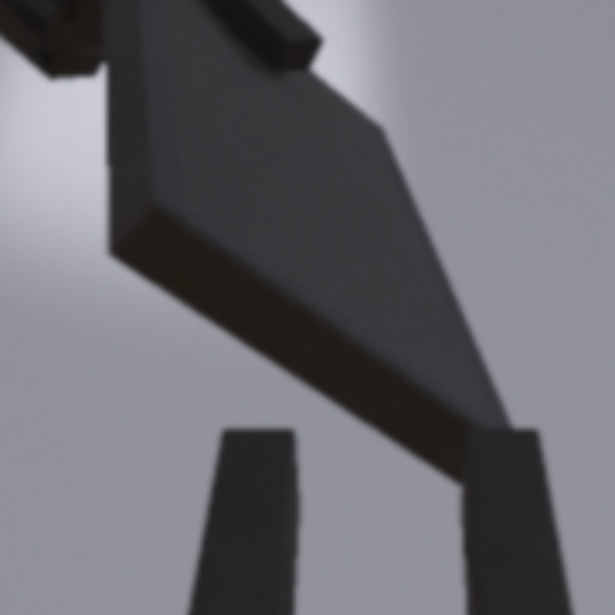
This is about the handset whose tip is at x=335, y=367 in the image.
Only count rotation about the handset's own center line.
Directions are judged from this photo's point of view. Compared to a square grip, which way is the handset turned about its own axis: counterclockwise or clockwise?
clockwise
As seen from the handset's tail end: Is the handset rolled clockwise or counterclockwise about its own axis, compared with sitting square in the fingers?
counterclockwise
